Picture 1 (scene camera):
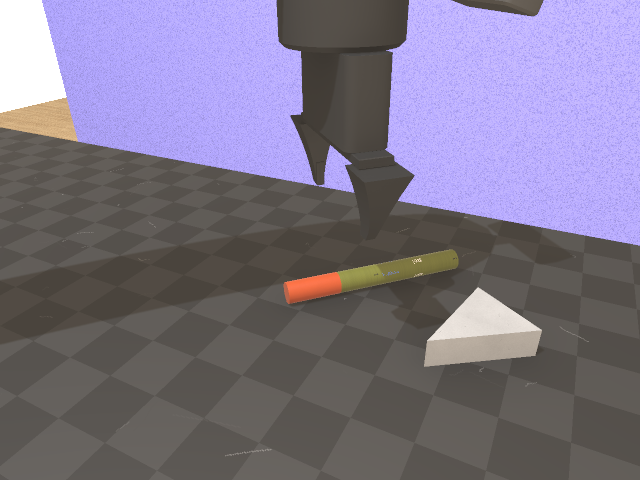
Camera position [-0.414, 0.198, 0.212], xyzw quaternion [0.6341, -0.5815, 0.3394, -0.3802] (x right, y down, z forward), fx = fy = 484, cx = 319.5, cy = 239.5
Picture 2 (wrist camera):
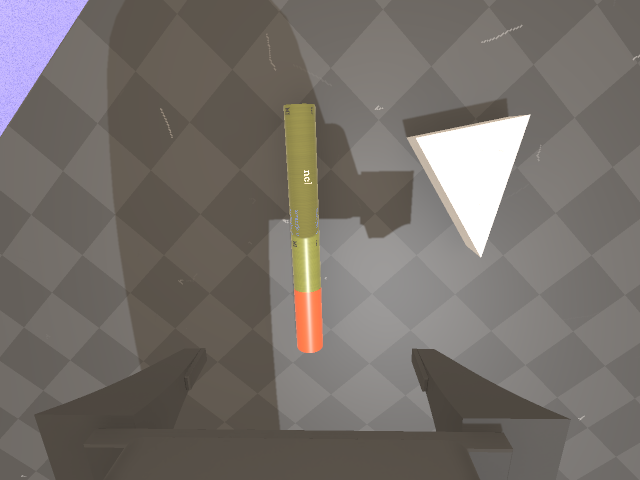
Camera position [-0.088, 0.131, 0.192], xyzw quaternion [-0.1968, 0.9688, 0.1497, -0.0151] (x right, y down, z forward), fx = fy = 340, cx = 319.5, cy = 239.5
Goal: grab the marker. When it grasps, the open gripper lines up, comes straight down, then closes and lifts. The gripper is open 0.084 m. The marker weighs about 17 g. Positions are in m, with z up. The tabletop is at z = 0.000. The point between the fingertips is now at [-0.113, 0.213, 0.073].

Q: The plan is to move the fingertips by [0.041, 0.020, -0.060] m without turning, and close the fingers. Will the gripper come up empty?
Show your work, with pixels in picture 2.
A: Open fingertips: [166, 293] and [309, 293]
Their height above the table: 0.013 m
Way in: a finger hits the marker at [309, 299].
Answer: Yes

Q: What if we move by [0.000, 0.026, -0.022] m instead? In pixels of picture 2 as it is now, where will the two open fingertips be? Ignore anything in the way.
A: [206, 367] and [377, 367]

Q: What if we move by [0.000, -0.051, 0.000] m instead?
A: [247, 245] and [477, 243]

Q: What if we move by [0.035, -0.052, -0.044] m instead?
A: [200, 189] and [374, 186]

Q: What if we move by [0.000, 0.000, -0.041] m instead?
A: [233, 305] and [394, 305]

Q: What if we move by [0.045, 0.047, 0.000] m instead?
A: [78, 400] and [268, 402]

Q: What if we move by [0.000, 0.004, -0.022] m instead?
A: [220, 331] and [397, 331]

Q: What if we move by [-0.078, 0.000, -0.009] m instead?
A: [374, 400] and [562, 401]

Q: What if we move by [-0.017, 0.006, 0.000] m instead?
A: [241, 378] and [442, 379]
